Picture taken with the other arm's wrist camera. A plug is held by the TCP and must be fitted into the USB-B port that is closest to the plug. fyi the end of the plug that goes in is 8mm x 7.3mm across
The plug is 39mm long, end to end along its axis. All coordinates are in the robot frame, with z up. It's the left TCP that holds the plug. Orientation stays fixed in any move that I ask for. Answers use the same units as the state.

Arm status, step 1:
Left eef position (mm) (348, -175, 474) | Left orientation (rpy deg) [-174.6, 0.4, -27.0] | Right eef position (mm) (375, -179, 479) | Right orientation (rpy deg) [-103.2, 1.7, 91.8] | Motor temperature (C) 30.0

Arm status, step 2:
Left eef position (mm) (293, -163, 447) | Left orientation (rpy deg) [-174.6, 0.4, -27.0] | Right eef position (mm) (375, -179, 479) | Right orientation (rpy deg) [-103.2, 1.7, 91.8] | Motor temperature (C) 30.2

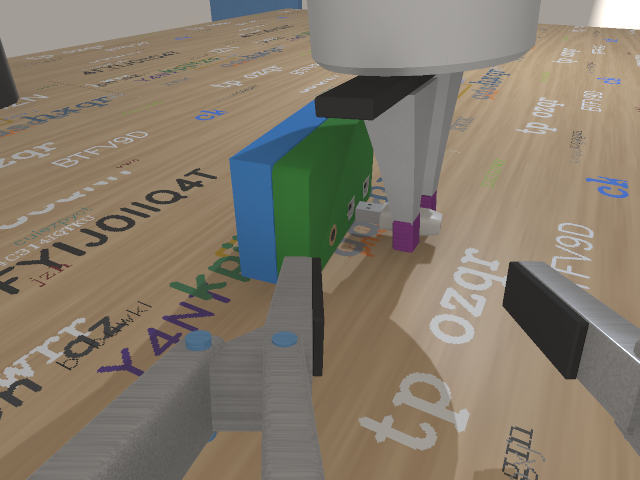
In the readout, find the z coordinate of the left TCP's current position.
447 mm

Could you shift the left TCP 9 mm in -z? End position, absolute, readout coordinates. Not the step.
(293, -163, 438)

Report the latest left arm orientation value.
[-174.6, 0.4, -27.0]
